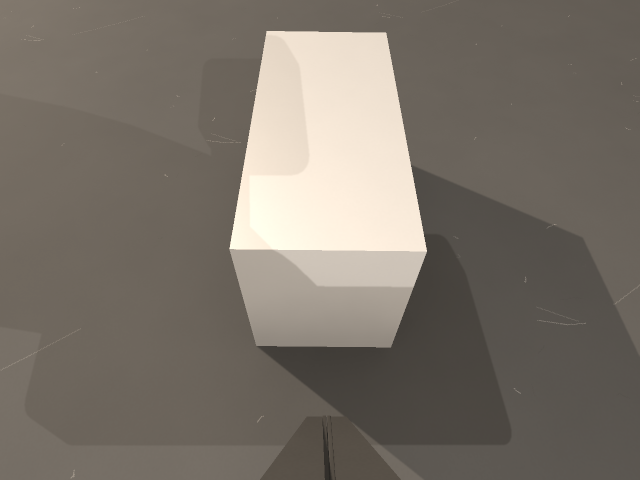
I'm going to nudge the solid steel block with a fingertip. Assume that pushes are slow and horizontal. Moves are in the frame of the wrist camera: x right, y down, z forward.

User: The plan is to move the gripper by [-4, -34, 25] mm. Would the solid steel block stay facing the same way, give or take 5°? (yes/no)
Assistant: yes

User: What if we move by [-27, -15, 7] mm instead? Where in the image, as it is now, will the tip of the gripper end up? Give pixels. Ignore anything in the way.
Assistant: [239, 364]
